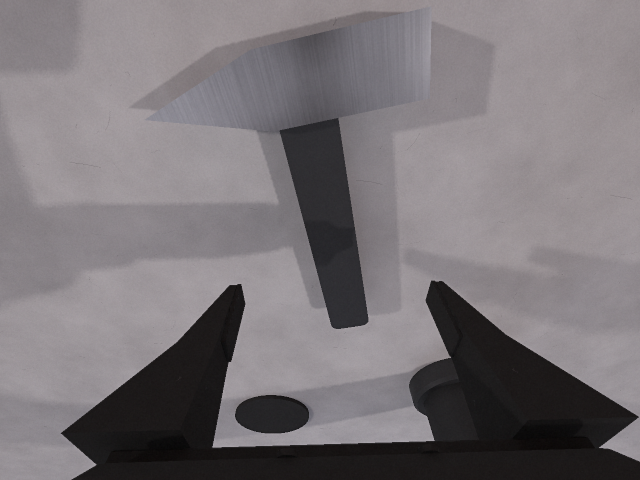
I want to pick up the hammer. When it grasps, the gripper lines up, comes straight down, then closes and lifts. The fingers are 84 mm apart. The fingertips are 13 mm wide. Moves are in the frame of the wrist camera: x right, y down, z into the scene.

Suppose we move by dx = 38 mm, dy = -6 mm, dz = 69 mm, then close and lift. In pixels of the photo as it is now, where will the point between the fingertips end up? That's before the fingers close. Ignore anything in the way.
(384, 265)

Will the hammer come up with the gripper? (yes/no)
no

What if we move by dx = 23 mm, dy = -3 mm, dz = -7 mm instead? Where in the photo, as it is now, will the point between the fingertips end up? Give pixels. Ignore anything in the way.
(389, 288)

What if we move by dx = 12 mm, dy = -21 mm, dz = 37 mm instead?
(353, 244)

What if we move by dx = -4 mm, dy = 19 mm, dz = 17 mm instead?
(326, 322)

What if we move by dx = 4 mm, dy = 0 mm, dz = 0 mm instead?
(344, 292)

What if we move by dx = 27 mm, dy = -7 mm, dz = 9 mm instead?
(391, 273)

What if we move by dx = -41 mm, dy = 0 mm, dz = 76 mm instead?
(273, 273)

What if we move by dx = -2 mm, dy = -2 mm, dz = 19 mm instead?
(329, 282)
